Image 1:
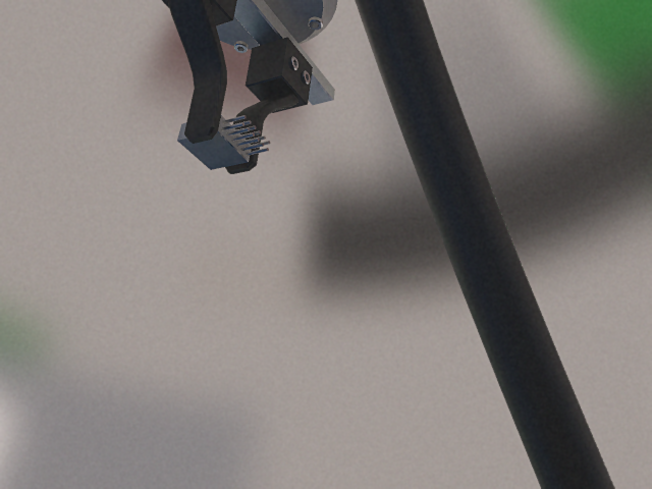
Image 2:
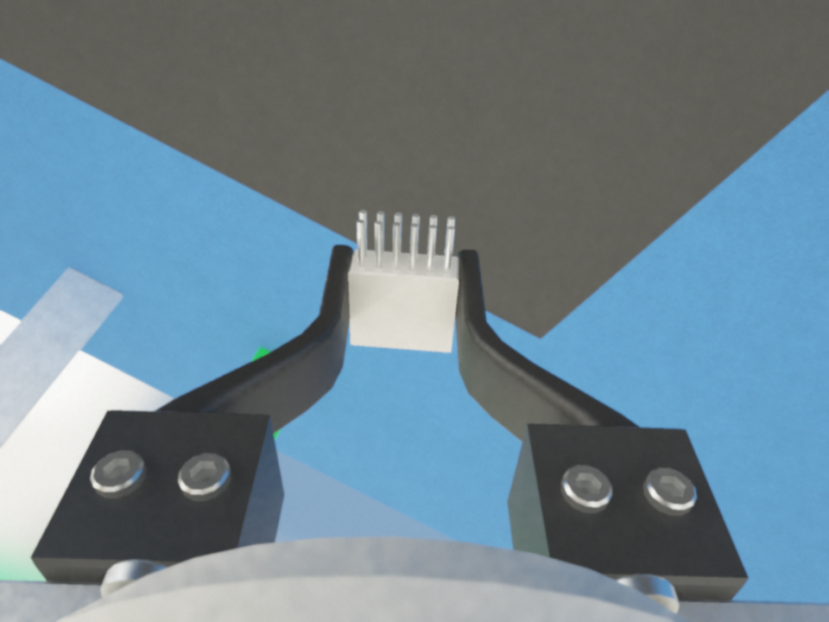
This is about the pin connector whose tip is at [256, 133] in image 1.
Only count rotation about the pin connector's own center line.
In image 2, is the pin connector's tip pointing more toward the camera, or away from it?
toward

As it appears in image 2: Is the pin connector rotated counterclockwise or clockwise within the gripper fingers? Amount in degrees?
clockwise, 3°
